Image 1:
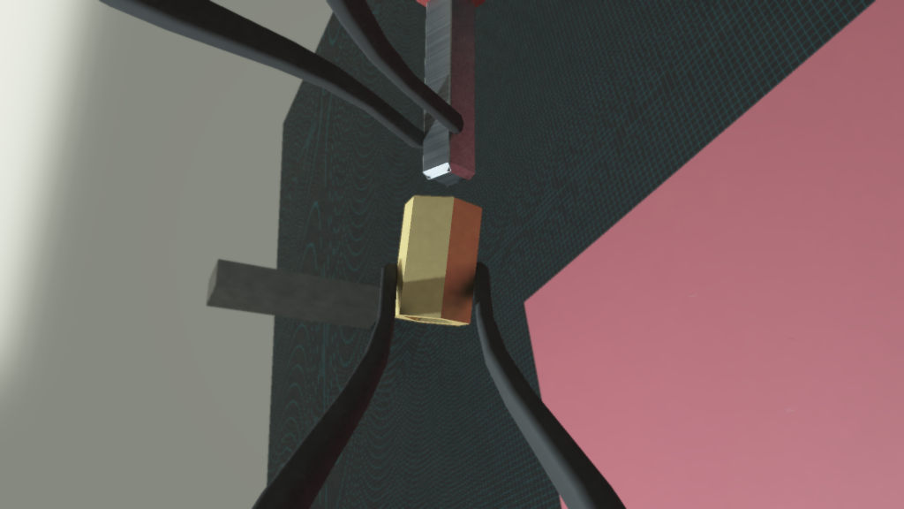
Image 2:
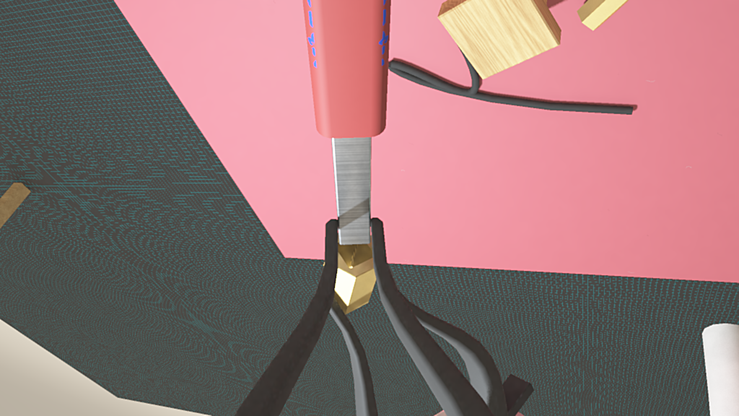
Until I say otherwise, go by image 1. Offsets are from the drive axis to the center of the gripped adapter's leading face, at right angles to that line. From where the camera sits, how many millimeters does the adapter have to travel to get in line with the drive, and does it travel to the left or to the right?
1 mm, to the right
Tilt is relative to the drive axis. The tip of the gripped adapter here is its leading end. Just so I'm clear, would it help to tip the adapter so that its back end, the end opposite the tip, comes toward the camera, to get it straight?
Yes
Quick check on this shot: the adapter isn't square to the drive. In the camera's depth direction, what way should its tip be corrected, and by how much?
Away from the camera, 6°
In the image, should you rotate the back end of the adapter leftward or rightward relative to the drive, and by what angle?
Rightward, 6°
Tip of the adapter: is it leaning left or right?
Right.
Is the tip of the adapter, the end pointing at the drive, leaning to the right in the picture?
Yes
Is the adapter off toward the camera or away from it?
toward
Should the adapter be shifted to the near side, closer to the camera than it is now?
No
